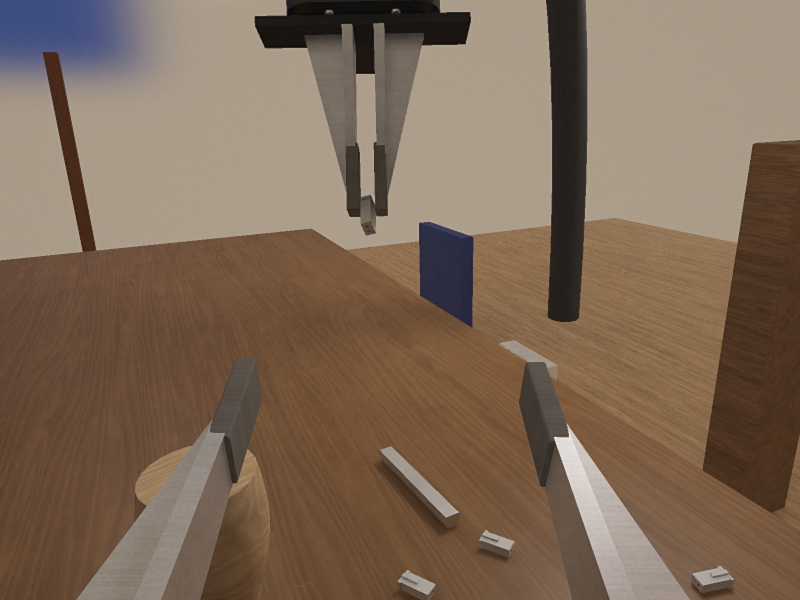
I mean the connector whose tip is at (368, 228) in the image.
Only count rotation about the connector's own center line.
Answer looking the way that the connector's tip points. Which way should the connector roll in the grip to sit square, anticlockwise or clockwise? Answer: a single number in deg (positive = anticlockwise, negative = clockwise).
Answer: +15.3
